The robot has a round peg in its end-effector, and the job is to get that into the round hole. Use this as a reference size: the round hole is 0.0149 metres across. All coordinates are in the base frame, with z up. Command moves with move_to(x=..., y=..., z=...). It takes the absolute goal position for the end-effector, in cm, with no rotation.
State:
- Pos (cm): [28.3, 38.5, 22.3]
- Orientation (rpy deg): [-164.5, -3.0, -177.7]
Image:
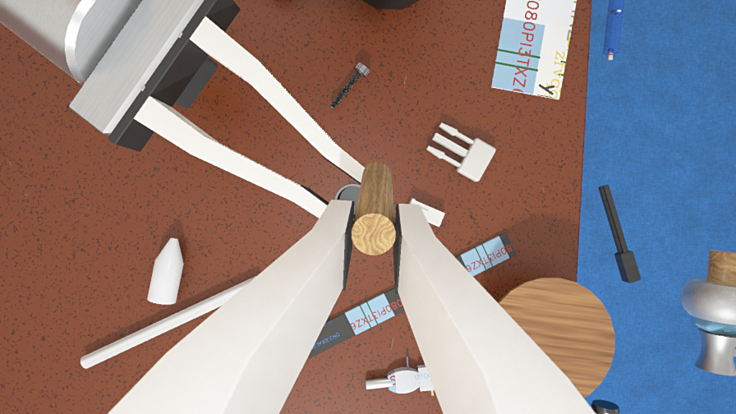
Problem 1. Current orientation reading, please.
[-164.5, -3.0, -177.7]

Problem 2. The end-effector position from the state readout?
[28.3, 38.5, 22.3]
